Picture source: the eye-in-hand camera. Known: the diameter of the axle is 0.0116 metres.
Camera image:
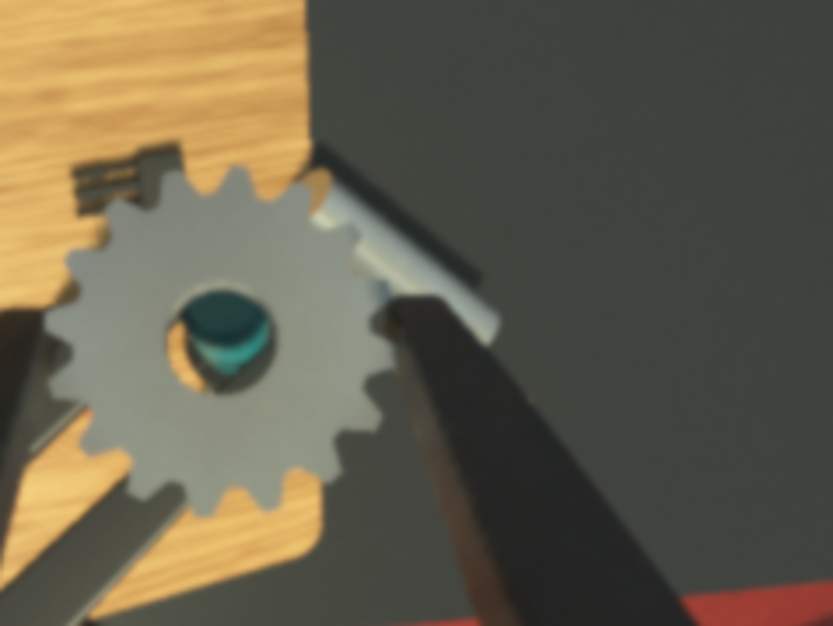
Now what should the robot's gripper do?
Shift the held gear 5.6 mm toward the top of the picture. Then guide it straight on.
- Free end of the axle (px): (222, 297)
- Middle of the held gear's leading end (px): (221, 342)
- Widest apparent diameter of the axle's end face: 71 px
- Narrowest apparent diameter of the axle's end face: 69 px
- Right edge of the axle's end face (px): (257, 297)
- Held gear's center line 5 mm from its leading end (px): (221, 339)
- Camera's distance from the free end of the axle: 13.6 cm
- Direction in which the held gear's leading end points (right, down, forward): [0.01, 0.11, 0.99]

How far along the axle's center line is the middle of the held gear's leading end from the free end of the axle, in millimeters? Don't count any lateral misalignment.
Hard to tell from nearly end-on: probably 0 to 9 mm. A side view would help.
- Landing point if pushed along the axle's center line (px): (222, 344)
